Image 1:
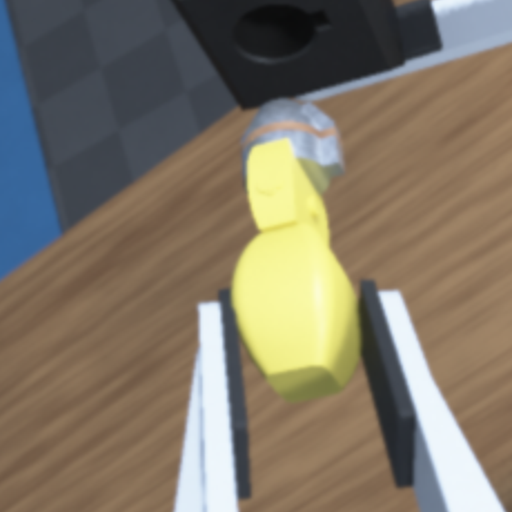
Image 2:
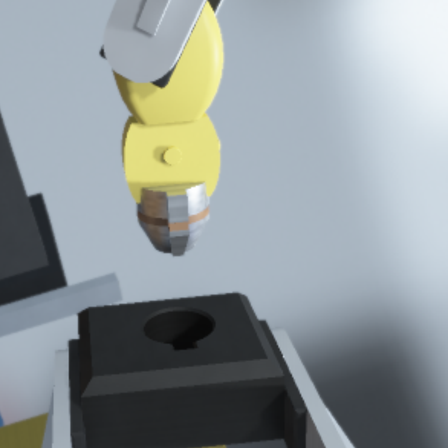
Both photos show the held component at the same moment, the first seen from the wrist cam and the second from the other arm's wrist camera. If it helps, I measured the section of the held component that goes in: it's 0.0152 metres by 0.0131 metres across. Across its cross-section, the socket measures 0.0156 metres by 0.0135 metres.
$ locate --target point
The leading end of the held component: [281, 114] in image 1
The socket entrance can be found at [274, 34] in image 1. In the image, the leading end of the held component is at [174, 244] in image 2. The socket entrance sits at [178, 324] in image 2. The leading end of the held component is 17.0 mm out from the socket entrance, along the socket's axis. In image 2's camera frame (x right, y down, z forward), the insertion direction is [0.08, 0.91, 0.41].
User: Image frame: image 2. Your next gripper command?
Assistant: It's lined up and straight, so push it straight in.
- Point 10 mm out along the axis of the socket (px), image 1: [278, 80]
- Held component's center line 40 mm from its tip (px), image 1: [301, 342]
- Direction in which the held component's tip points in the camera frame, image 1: [-0.04, -0.82, 0.56]
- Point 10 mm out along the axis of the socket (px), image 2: [175, 278]
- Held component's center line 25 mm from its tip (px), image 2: [167, 113]
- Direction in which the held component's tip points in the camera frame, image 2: [0.08, 0.91, 0.41]
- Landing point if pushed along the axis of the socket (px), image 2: [178, 324]
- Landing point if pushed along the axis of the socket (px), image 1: [274, 33]
